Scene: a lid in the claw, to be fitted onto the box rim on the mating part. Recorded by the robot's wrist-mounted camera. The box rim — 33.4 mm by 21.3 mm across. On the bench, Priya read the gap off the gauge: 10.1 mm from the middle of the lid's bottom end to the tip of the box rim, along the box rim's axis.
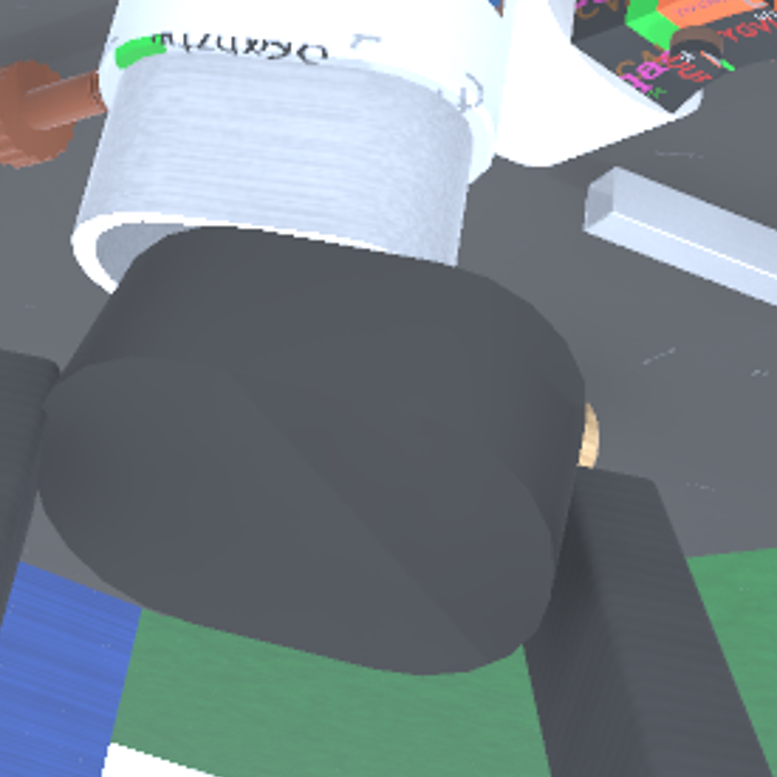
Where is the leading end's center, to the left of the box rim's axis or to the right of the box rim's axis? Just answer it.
Right
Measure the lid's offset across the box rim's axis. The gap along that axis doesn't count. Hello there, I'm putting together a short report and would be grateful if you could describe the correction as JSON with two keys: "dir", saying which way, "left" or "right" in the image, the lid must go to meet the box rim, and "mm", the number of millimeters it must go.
{"dir": "left", "mm": 8}
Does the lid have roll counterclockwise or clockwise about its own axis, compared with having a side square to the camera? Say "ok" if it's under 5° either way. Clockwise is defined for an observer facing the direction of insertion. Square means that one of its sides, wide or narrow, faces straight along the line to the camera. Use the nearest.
Counterclockwise
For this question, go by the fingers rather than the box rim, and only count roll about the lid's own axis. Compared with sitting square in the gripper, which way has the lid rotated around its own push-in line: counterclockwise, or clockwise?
It has rotated counterclockwise, by 12 degrees.
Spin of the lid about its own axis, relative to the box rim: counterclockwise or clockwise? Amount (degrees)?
0°
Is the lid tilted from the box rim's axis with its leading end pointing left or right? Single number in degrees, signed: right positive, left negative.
9
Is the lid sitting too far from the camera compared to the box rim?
No
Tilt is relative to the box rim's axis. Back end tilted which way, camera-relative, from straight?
Toward the camera.
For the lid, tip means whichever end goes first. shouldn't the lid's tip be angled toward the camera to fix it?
yes
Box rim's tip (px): (258, 281)
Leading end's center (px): (341, 376)
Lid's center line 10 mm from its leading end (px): (306, 462)
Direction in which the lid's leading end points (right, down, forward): [0.29, -0.52, 0.80]
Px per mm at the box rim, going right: 11.4
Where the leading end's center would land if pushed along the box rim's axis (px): (362, 263)
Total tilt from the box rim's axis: 26°
